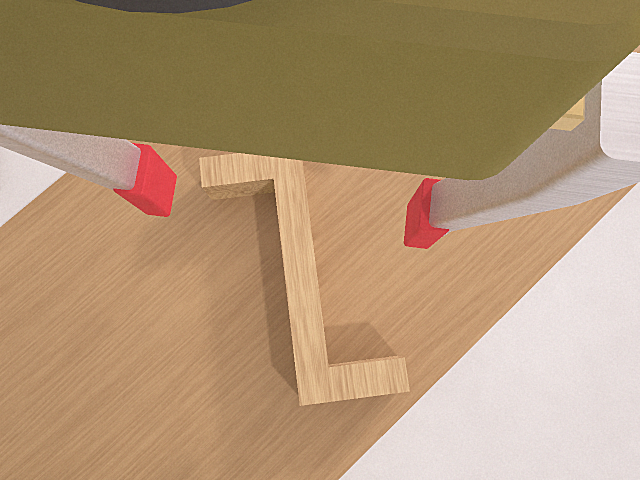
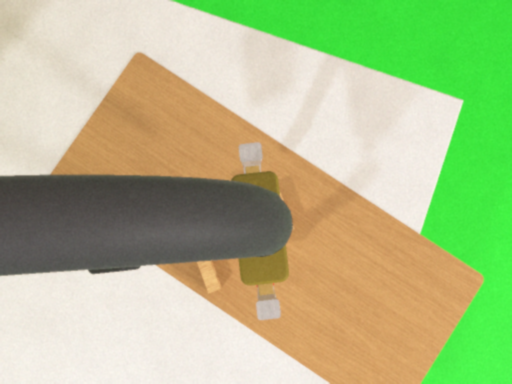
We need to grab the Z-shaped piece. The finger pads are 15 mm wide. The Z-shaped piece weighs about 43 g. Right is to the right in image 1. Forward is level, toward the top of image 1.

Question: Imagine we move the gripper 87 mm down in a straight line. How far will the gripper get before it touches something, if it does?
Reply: About 67 mm
